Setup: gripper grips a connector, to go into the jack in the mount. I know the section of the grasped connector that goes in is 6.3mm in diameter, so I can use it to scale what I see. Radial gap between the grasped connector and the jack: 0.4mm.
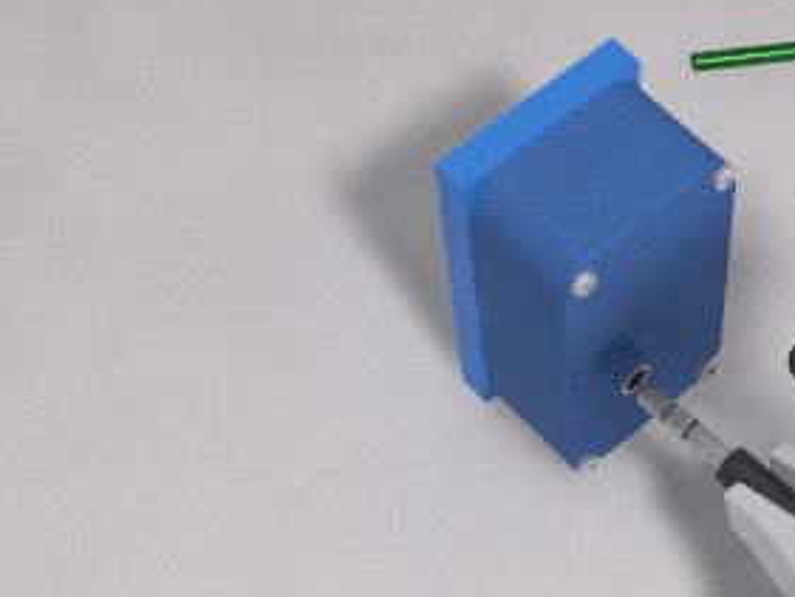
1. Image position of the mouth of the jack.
[636, 379]
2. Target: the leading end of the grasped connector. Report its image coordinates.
[644, 391]
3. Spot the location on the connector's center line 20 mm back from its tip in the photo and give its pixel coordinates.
[700, 439]
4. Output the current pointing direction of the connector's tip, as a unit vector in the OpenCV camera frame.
[-0.70, -0.60, 0.38]
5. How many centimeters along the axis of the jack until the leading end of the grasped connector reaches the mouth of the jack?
0.29 cm
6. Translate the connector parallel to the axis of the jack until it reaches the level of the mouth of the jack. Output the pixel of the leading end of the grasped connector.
[636, 383]
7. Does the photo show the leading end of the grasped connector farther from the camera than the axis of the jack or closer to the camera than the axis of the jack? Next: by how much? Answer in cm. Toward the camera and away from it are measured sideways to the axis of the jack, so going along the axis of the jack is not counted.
0.19 cm farther
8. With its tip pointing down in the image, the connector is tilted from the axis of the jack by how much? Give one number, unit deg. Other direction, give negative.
3
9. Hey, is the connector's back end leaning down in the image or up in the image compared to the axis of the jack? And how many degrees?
3 deg up
